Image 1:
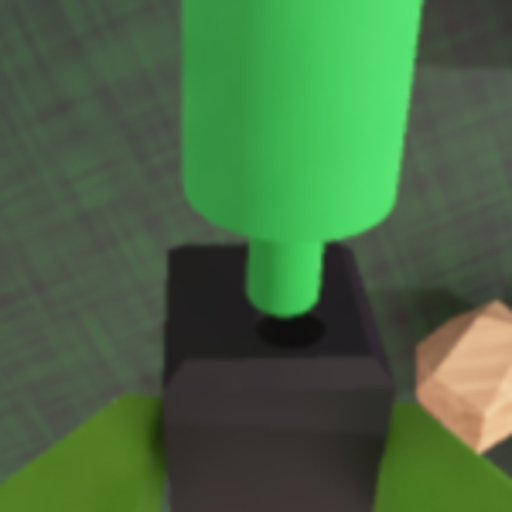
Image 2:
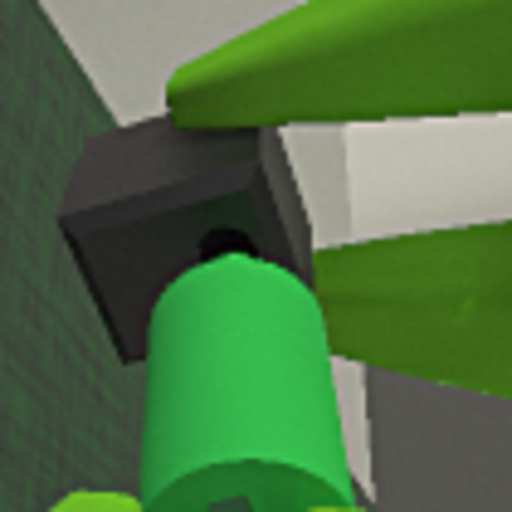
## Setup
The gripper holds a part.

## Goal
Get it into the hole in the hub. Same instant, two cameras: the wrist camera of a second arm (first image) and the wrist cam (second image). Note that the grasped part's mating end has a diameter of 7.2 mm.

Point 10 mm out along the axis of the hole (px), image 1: (294, 245)
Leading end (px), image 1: (282, 294)
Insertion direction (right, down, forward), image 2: [-0.02, -0.51, 0.86]
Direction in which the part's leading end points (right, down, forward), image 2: [-0.08, -0.50, 0.86]
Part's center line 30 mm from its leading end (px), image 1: (301, 7)
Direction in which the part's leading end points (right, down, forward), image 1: [-0.07, 0.83, 0.55]
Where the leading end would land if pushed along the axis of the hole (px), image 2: (235, 259)
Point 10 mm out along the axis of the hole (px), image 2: (223, 296)
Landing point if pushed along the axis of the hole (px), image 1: (280, 331)
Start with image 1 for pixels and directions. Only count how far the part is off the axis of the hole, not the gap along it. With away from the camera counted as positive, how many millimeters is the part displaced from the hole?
-1.0 mm
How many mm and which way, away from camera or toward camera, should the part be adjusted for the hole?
1.0 mm away from the camera.
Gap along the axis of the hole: 4.7 mm
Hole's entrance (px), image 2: (226, 254)
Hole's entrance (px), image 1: (289, 326)
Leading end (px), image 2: (234, 278)
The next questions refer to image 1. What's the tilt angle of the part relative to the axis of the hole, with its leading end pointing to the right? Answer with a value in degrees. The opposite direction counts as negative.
0
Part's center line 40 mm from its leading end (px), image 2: (244, 491)
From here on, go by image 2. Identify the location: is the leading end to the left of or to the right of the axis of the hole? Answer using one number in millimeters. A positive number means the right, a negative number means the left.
1.2
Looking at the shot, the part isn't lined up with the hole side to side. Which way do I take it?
Left
